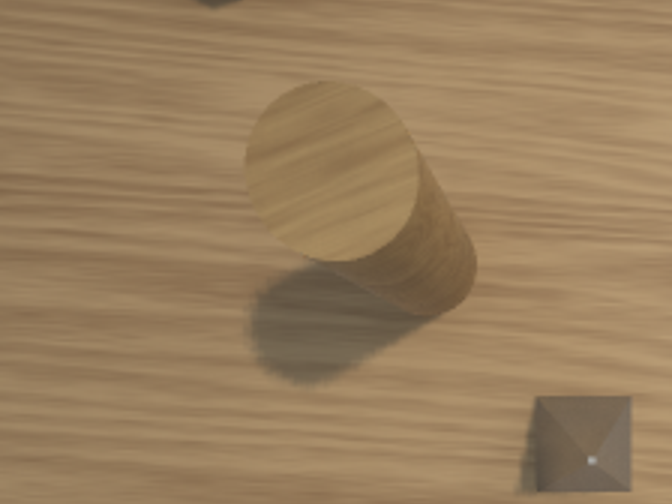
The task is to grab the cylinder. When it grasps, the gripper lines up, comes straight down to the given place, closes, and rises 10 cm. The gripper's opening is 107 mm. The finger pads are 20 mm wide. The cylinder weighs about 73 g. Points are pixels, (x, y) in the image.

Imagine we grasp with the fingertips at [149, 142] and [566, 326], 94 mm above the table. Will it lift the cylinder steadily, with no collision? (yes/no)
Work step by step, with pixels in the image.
Way in: clear.
The fingers overlap it by 24 mm from their tips.
Width at the pads: 36 mm
Once gripped, the pads press on it head-on.
Weight: about 73 g
Center of mass: [391, 230], 8 mm horizontally from the middle of where it's gripped
The pads can hold that.
Answer: yes
